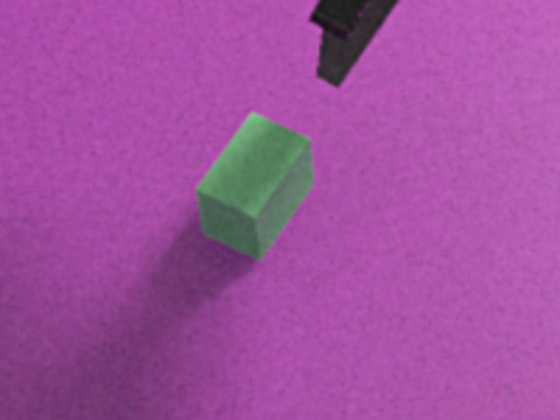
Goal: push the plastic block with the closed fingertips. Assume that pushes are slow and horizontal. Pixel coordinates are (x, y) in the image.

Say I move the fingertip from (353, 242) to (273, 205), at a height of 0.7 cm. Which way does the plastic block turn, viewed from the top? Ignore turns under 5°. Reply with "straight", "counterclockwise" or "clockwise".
straight
